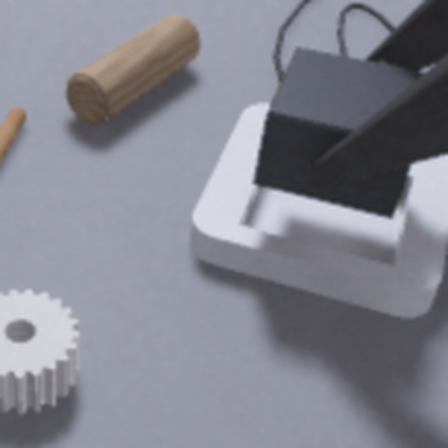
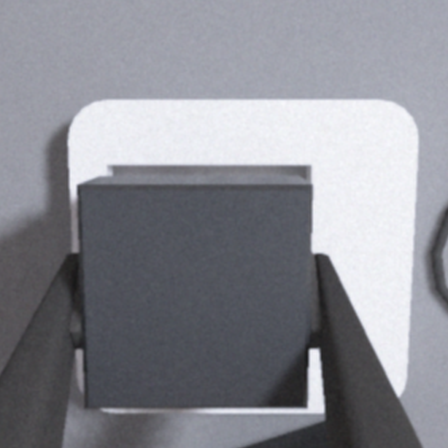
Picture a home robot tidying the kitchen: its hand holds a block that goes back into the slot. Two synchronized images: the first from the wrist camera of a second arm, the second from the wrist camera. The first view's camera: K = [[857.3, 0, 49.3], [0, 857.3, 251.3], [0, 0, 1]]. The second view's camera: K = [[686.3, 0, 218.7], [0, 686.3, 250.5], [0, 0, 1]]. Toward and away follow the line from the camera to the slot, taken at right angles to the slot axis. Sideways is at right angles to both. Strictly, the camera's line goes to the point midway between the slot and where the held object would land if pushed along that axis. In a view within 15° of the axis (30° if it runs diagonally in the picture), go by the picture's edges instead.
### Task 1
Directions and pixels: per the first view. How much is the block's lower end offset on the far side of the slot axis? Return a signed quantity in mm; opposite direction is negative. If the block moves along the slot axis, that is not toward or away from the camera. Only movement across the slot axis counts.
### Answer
-1.8
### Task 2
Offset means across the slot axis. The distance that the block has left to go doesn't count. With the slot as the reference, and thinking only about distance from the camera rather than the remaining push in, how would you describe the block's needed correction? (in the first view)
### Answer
Further from the camera
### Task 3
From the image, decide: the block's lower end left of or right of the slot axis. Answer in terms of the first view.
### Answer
left
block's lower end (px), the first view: [332, 165]
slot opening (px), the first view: [329, 199]
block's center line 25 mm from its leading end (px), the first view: [351, 94]
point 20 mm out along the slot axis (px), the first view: [343, 148]
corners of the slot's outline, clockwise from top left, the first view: [273, 143], [414, 176], [395, 266], [238, 224]
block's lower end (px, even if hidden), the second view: [199, 270]
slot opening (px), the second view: [209, 265]
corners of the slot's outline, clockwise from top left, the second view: [106, 164], [312, 164], [307, 361], [111, 361]
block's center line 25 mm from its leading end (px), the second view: [195, 299]
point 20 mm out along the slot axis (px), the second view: [208, 284]
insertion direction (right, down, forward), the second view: [0.00, -0.17, 0.99]
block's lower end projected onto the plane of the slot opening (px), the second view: [201, 258]
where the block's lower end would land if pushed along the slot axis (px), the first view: [322, 201]
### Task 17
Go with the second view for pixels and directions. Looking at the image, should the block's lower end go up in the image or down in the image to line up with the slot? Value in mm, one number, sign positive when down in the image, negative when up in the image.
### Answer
1.7
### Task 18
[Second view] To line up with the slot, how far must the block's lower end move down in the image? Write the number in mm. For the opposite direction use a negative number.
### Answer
1.7
